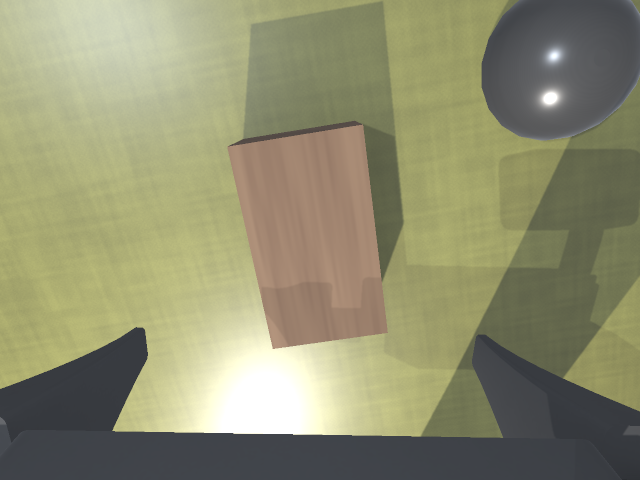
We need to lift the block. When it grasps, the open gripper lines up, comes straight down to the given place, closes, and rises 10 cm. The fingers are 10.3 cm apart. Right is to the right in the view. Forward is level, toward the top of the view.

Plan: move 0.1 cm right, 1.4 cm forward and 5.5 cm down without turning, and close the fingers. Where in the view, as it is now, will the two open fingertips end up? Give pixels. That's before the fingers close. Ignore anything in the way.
(194, 242) and (432, 247)

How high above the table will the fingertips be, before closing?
4.3 cm

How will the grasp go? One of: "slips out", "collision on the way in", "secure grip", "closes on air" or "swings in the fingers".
closes on air

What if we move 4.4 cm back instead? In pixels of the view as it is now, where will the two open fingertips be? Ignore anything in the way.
(163, 451) and (458, 456)

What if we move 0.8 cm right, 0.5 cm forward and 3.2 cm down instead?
(198, 283) and (466, 289)
